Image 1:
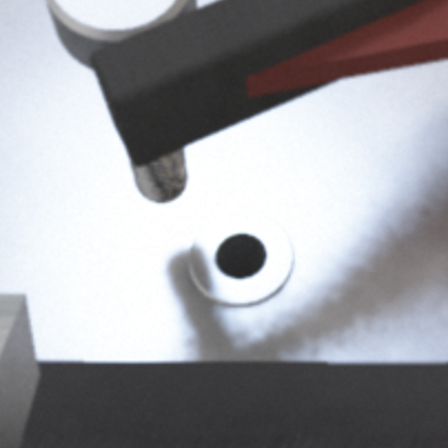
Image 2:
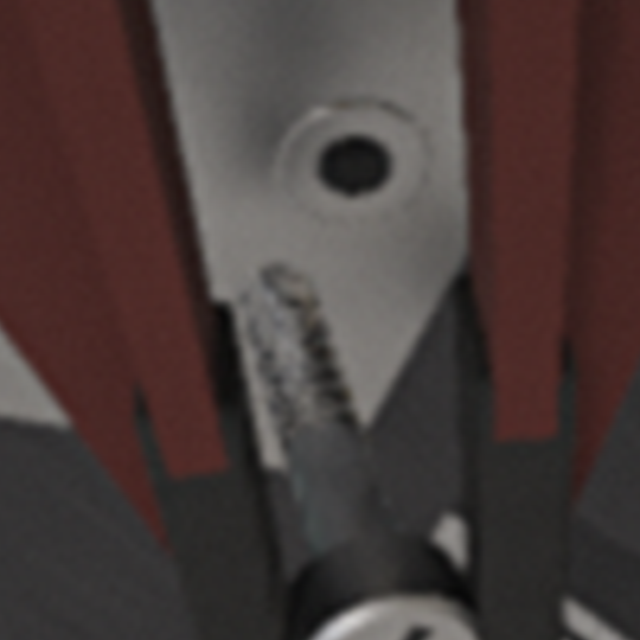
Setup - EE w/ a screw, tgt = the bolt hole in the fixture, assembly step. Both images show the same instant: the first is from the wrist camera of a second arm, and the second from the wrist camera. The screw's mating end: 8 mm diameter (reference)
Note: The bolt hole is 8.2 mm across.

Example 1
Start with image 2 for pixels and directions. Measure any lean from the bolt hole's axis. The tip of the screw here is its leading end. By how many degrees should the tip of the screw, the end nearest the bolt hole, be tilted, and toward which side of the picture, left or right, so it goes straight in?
8° to the right
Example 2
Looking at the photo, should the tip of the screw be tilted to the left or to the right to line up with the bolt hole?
To the right.
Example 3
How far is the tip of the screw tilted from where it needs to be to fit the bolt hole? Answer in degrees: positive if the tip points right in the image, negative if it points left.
-8°
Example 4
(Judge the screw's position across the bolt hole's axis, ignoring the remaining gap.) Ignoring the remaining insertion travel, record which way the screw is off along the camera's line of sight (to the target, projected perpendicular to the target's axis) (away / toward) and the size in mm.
Away, 6.9 mm
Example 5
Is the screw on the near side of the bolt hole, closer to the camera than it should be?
No
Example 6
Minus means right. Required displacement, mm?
-9.6 mm
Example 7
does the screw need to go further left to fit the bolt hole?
no
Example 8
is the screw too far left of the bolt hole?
yes
